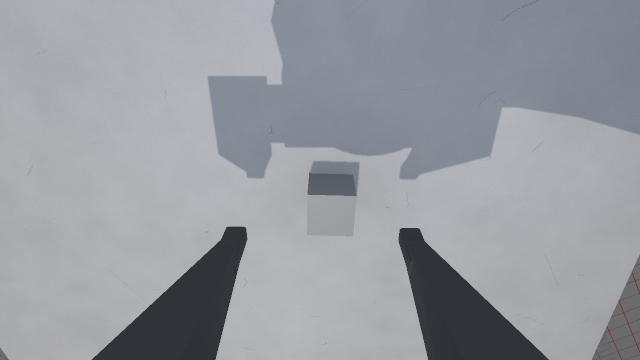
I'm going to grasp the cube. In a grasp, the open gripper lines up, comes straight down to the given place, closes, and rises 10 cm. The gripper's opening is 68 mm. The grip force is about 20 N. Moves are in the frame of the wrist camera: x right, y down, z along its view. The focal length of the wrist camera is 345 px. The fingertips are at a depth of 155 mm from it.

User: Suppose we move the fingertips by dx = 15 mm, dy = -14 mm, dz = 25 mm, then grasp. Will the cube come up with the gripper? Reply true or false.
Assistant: true

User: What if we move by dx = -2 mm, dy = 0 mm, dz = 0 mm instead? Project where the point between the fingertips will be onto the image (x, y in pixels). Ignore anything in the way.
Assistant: (317, 234)

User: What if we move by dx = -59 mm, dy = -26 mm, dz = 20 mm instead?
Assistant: (205, 176)

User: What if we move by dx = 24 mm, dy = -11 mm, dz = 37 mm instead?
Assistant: (366, 203)

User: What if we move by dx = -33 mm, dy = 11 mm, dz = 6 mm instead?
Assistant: (252, 255)

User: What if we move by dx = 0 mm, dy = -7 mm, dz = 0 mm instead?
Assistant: (322, 217)

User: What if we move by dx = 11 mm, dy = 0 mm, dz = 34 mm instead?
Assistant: (341, 224)

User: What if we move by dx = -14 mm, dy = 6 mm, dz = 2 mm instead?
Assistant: (291, 245)

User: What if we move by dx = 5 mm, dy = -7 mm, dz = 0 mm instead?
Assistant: (334, 218)
